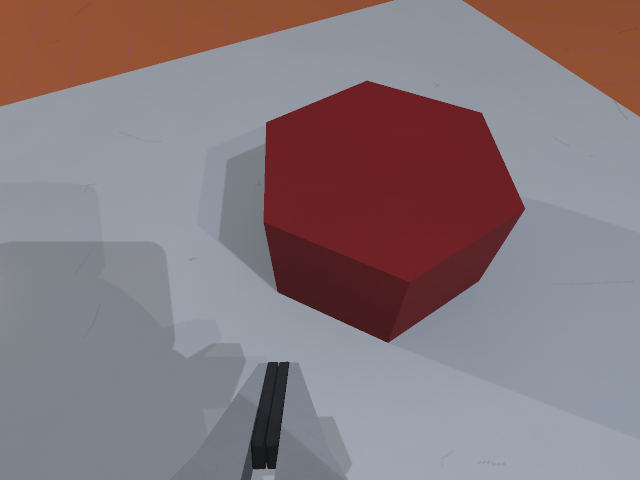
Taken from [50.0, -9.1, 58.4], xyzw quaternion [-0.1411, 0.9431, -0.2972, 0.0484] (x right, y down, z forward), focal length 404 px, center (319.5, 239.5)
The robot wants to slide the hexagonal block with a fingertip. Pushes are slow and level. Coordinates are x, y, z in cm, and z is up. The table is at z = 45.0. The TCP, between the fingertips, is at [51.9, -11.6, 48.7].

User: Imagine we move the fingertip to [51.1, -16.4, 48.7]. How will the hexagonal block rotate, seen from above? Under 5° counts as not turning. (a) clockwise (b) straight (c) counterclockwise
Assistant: b

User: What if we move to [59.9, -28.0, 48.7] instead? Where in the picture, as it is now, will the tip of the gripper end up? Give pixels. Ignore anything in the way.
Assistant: [242, 6]

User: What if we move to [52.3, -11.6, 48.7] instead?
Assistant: [263, 366]
